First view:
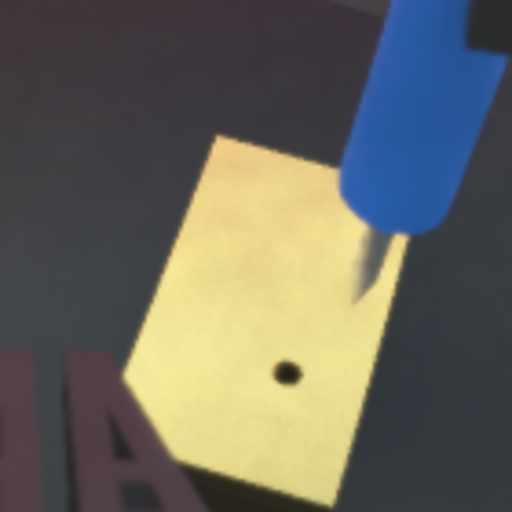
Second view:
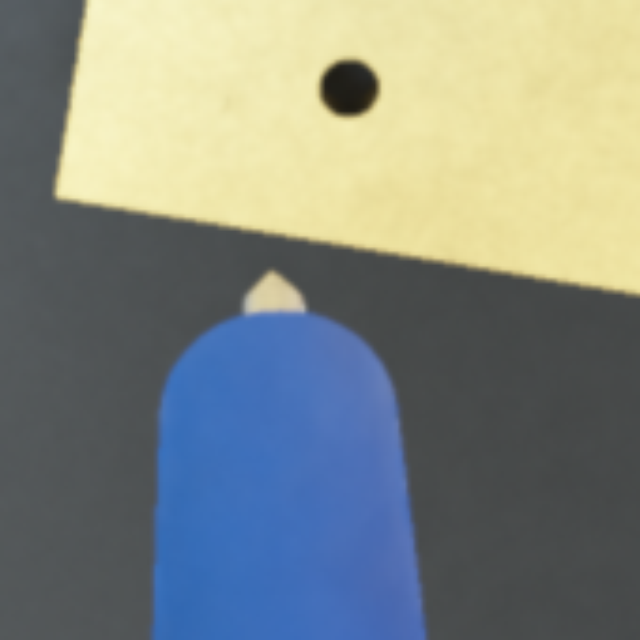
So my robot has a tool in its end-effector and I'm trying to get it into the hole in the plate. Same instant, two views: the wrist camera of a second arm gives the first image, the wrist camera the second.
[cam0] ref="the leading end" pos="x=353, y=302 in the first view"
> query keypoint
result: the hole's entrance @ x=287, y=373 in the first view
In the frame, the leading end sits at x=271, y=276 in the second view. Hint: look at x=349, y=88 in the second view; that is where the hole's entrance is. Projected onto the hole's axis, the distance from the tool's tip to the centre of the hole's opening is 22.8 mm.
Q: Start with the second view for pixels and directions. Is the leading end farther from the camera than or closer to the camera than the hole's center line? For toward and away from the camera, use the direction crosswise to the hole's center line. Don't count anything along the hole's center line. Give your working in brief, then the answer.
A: The second view: leading end at x=271, y=276, hole at x=349, y=88
The first view: leading end at x=353, y=302, hole at x=287, y=373
Let g be the gap along the axis, d the offset away from the second view's camera, and s the offset to the right in the second view
s ≈ -5.7 mm
In the second view it looks 9.9 mm out along the axis: 0.28 g + 0.96 d + 0.05 s = 9.9
In the first view it looks 9.7 mm out along the axis: 0.59 g + 0.19 d + 0.79 s = 9.7
Solving: g = 22.8 mm, d = 4.0 mm
Answer: farther
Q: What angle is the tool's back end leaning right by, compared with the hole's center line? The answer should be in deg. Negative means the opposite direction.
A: 0
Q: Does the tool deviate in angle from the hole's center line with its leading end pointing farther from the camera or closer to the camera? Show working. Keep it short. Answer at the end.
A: If it were straight, the tool would be seen about 19° from end-on
It's seen about 22° from end-on
Its back end leans 22 - 19 = 3° farther from the camera, so its leading end points closer to the camera
Answer: closer
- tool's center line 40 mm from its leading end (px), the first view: x=441, y=55
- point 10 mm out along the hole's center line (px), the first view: x=299, y=326
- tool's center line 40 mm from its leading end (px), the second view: x=286, y=596
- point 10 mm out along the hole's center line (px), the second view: x=356, y=134
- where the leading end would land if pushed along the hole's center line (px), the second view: x=264, y=158
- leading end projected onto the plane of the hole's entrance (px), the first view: x=320, y=413
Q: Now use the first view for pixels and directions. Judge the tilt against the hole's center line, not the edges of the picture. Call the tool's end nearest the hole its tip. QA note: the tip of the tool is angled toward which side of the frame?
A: Left
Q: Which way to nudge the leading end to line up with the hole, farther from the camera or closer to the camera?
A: farther
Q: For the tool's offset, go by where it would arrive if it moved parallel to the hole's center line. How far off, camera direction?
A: 4.5 mm too close to the camera.
